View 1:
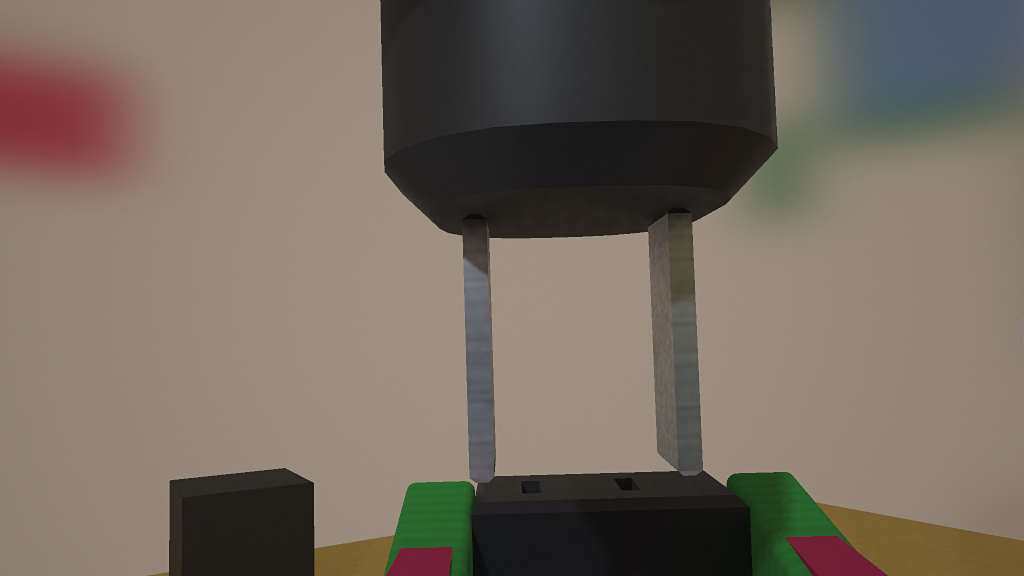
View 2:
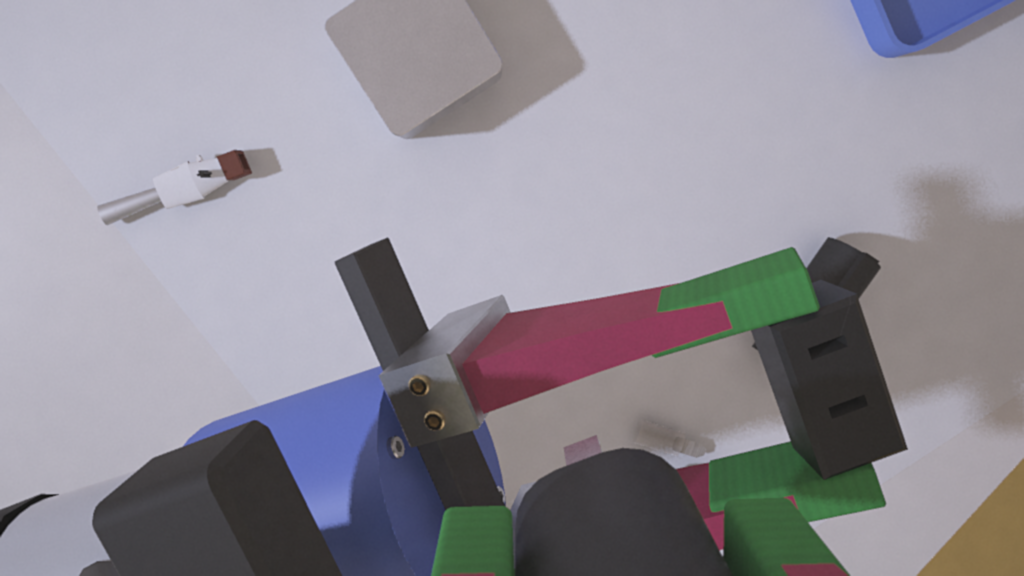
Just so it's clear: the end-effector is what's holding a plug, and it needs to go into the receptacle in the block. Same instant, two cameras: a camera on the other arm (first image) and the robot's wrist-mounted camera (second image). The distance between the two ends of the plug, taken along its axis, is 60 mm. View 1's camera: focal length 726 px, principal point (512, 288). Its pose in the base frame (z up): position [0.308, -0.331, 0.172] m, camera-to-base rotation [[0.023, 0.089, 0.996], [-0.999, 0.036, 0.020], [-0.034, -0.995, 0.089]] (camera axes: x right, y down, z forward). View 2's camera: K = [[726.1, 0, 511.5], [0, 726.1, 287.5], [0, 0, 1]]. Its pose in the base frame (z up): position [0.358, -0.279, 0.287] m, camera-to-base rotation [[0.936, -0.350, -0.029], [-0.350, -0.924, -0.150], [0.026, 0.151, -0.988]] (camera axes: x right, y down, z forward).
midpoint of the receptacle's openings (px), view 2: (838, 377)
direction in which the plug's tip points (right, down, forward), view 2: [0.01, -0.17, 0.99]
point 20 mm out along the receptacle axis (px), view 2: (890, 412)
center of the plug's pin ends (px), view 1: (581, 470)
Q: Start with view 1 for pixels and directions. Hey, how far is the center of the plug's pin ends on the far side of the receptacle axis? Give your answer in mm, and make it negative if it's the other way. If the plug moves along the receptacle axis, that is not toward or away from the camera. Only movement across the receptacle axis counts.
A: -50
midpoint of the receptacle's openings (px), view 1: (579, 485)
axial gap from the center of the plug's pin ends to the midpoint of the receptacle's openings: 12 mm
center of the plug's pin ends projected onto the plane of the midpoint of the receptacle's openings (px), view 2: (587, 449)
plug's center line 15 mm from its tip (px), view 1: (573, 240)
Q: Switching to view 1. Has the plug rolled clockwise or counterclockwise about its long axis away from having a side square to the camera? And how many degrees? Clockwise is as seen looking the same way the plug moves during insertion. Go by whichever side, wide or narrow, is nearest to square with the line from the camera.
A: 5 degrees counterclockwise
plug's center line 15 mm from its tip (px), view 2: (603, 515)
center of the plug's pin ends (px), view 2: (594, 475)
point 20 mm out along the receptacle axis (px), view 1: (574, 334)
